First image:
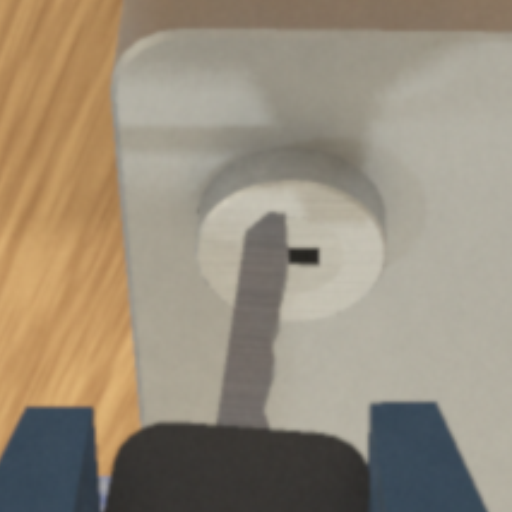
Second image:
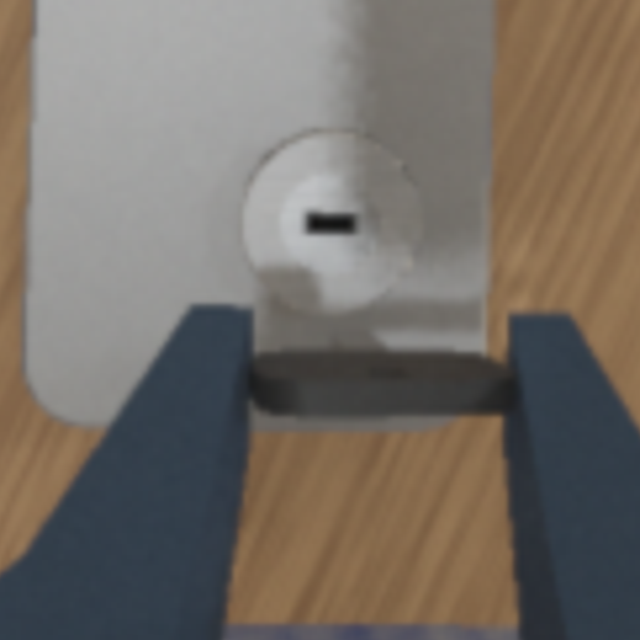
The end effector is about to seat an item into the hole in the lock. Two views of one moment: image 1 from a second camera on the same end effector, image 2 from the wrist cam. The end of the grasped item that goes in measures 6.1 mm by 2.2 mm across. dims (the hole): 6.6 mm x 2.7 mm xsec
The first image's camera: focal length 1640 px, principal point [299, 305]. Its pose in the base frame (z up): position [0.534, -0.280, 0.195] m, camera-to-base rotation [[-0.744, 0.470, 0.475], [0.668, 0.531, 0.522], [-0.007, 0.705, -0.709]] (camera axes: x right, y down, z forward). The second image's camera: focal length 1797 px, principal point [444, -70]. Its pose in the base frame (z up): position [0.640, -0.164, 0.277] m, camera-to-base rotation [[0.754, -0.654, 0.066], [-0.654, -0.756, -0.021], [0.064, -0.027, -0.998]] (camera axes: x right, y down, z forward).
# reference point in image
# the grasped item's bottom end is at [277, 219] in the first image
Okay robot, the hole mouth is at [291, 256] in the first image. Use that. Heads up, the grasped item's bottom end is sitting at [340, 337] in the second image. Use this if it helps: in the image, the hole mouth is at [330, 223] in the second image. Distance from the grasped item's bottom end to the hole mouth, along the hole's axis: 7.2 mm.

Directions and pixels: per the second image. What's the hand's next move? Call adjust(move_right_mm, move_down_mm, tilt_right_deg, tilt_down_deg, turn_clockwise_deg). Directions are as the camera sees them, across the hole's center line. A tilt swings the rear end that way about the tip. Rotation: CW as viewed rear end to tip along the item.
adjust(-1.2, -12.1, -5, 5, 0)
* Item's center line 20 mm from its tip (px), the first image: [257, 368]
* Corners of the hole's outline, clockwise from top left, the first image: [262, 247], [320, 247], [319, 264], [262, 264]
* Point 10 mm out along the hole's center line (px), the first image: [290, 318]
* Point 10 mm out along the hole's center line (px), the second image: [330, 235]
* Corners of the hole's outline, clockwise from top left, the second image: [303, 211], [358, 212], [357, 235], [303, 234]
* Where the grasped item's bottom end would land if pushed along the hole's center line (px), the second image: [340, 325]
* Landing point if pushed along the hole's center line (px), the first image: [278, 174]
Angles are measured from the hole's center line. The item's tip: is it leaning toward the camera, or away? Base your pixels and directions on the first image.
toward
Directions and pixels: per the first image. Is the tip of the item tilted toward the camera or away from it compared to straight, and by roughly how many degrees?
Toward the camera, 5°
